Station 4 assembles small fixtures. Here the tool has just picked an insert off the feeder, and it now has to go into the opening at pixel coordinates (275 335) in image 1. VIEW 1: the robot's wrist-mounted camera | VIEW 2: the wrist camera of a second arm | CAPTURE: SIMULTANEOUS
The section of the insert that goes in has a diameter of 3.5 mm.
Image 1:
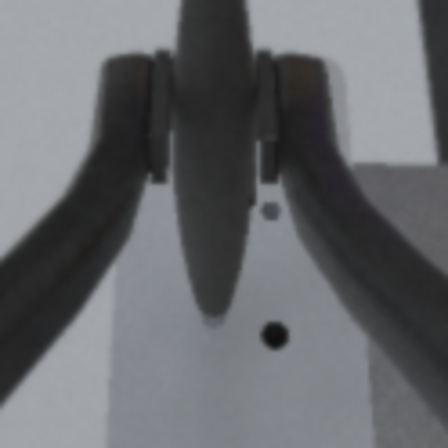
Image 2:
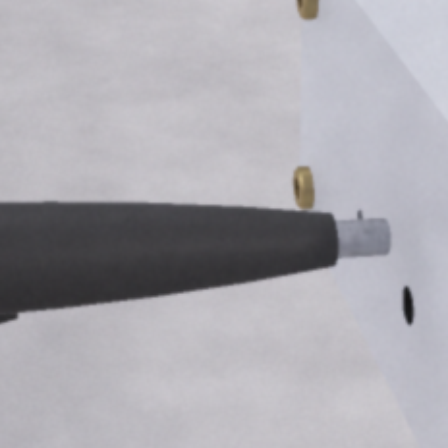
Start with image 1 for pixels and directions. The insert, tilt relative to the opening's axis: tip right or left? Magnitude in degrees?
Right, 1°
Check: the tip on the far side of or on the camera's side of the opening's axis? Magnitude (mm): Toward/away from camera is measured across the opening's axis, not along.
Far side, 0.4 mm
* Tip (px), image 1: (213, 316)
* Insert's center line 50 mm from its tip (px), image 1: (213, 118)
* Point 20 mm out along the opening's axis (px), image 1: (283, 266)
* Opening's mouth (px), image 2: (408, 305)
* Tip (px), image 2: (386, 236)
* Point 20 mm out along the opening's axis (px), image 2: (205, 324)
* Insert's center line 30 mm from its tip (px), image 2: (55, 255)
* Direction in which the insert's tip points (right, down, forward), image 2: [0.95, -0.10, 0.31]
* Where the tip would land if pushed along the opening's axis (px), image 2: (417, 234)
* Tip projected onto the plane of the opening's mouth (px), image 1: (213, 325)
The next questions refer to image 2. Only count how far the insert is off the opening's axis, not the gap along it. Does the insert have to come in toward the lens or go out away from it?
out
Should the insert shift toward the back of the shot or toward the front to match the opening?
Toward the back
